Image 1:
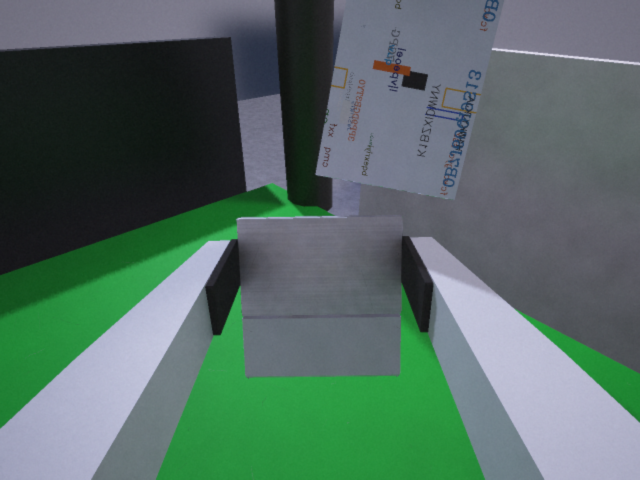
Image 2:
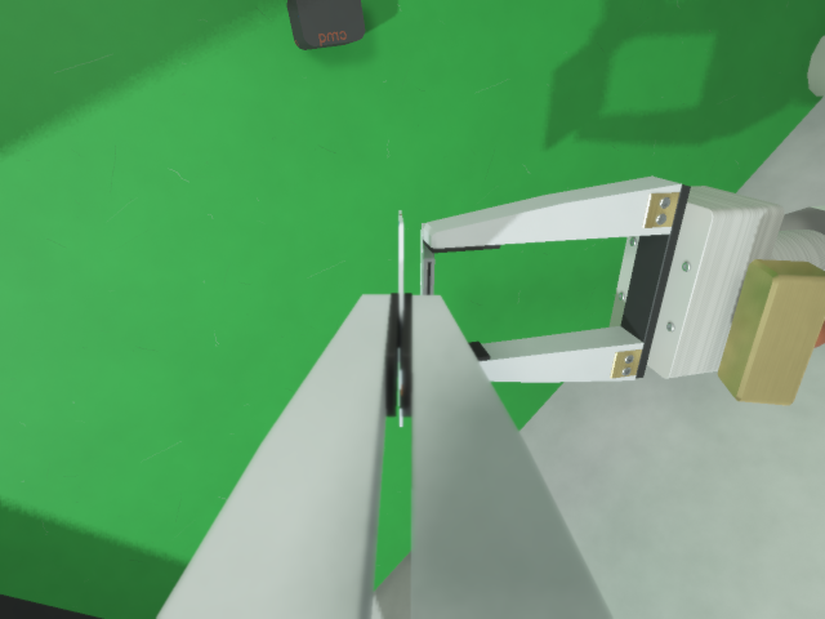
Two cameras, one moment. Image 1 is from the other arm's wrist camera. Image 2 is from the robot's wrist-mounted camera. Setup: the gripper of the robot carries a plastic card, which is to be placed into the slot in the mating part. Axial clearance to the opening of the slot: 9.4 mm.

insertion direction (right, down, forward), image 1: [0.02, 0.99, 0.17]
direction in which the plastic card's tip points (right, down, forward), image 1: [-0.18, 0.97, 0.19]
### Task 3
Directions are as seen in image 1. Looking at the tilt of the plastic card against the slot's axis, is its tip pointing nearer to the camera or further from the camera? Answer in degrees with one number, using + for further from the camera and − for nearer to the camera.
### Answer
1
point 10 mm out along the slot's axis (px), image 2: (428, 327)
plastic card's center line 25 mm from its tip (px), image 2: (400, 285)
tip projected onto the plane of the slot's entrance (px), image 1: (384, 212)
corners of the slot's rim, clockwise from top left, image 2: (427, 264), (430, 265), (427, 365), (425, 365)
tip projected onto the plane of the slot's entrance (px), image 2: (400, 266)
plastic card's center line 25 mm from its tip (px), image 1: (399, 120)
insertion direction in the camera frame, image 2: [0.00, -0.42, 0.91]
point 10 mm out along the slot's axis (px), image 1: (318, 188)
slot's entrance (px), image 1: (319, 217)
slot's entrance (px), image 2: (427, 317)
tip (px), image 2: (400, 274)
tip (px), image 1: (385, 187)
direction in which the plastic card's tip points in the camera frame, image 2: [-0.03, -0.24, 0.97]
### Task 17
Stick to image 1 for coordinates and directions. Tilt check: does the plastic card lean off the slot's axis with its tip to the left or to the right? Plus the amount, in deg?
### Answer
left, 11°
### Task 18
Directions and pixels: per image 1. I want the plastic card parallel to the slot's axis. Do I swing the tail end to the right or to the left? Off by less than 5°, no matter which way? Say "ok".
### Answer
left
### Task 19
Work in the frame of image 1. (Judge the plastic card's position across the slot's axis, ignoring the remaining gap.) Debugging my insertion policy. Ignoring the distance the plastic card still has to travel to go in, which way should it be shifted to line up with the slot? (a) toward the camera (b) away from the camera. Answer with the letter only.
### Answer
a
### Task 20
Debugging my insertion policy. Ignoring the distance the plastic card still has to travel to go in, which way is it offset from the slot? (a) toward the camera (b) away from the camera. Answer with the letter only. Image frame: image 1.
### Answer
b
